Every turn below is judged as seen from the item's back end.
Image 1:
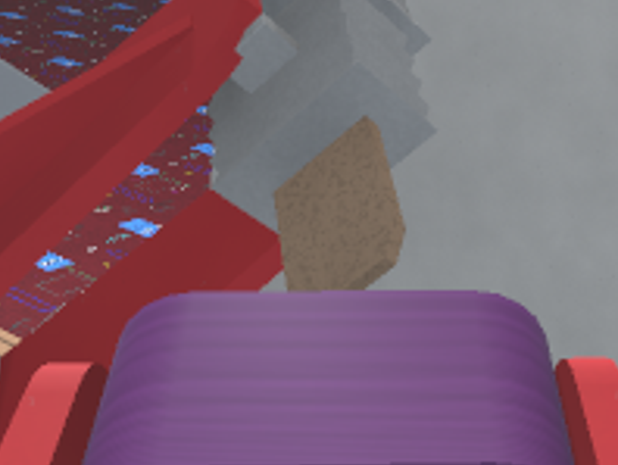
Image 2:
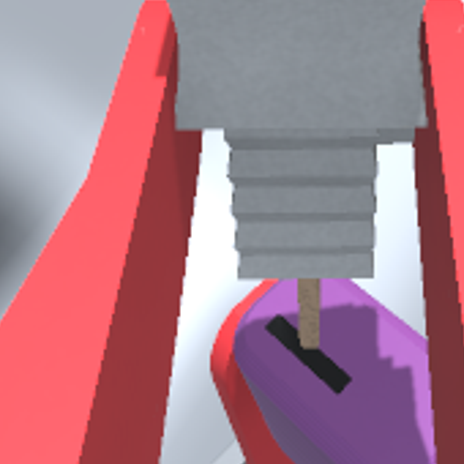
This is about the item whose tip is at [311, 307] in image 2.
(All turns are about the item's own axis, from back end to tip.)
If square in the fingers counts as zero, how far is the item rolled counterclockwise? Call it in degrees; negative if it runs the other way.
0
